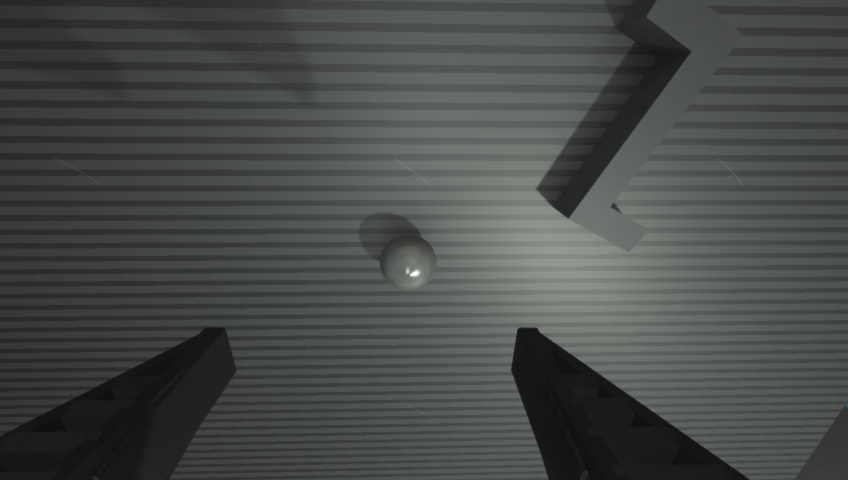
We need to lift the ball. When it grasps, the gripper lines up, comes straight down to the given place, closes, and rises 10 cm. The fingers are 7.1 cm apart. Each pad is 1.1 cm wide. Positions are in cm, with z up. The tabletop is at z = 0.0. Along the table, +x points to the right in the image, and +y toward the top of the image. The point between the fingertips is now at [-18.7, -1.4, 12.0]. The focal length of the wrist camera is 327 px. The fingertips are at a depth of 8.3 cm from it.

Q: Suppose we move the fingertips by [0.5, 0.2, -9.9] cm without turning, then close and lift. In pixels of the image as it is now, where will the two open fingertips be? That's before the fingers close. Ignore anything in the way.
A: [338, 216] and [472, 218]

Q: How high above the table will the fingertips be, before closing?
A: 2.1 cm

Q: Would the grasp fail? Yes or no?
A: Yes

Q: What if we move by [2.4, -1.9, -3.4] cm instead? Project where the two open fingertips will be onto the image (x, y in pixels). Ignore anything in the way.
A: [356, 325] and [545, 325]
